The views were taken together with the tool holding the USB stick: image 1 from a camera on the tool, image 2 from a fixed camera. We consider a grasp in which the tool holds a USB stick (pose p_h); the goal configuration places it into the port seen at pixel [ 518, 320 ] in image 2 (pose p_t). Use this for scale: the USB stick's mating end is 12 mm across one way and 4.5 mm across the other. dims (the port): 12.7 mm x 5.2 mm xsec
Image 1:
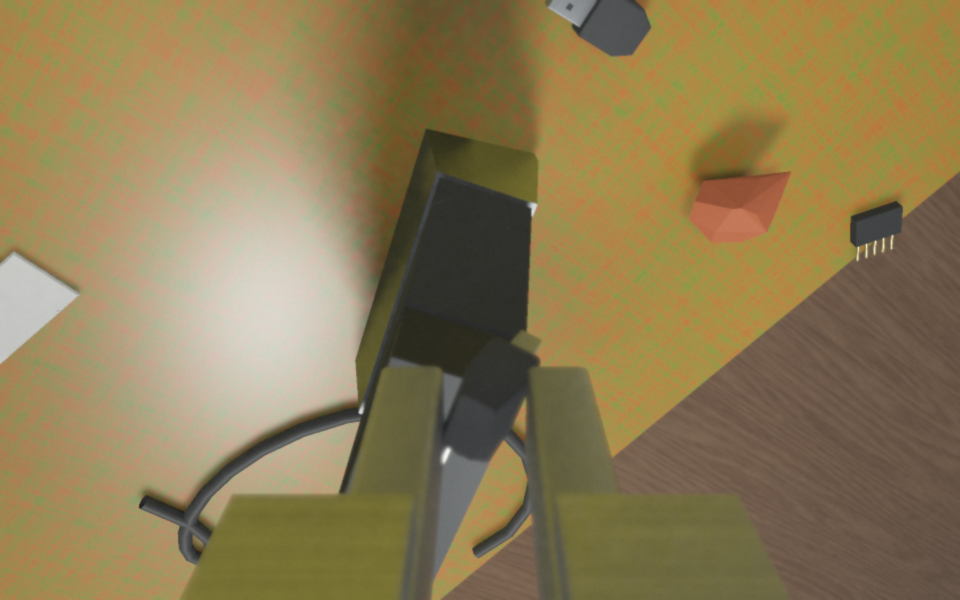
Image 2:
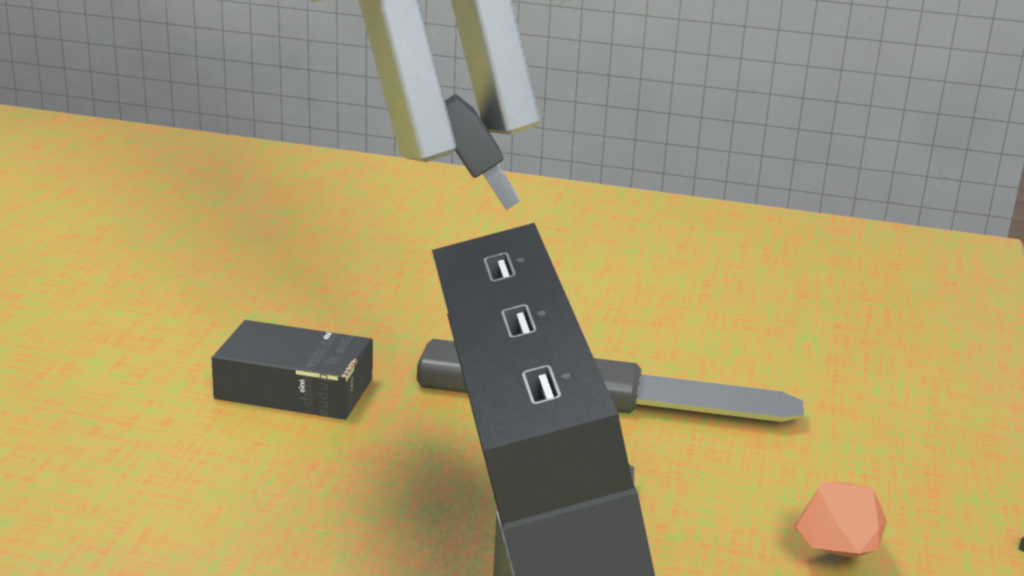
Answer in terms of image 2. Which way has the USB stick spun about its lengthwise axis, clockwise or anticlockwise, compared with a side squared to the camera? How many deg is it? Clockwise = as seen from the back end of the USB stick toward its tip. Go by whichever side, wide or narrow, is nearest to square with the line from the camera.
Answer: clockwise, 2 deg
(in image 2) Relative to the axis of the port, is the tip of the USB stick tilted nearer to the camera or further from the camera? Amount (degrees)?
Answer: nearer, 10 deg
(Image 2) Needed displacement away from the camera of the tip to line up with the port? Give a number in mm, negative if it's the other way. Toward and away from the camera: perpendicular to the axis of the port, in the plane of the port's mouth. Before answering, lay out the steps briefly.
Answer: Image 2: tip at [511, 201], port at [518, 320]
Image 1: tip at [520, 360], port at [401, 529]
Let g be the gap along the axis, d the offset away from image 2's camera, and s the offset to the right in image 2
s ≈ 5.1 mm
In image 2 it looks 31.4 mm out along the axis: 0.88 g + 0.48 d = 31.4
In image 1 it looks -35.0 mm out along the axis: 0.77 g - 0.63 d + 0.12 s = -35.0
Solving: g = 2.9 mm, d = 60.1 mm
Final answer: -60.1
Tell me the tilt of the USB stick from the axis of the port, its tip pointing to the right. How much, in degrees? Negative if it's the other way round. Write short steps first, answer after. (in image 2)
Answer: Tip at [511, 201]
30 mm back along its center line: [449, 106]
If it were straight, that would be at [486, 96]
The difference has a component of 38.2 px to the left
At about 3.88 px/mm, that's 38.2 / 3.88 = 9.8 mm
Its back end leans asin(9.8 / 30) = 19° that way, so its tip points to the right
Final answer: 19
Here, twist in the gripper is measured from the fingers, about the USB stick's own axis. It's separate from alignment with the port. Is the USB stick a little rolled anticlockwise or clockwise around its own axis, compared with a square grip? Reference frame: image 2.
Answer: clockwise
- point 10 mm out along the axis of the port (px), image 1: [394, 564]
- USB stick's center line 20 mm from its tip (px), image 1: [489, 400]
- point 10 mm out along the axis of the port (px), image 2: [509, 282]
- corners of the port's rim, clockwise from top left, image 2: [503, 311], [525, 305], [534, 330], [512, 336]
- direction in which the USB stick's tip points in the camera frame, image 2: [0.53, 0.80, 0.29]
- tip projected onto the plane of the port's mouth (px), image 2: [513, 210]
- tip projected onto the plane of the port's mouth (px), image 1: [521, 351]
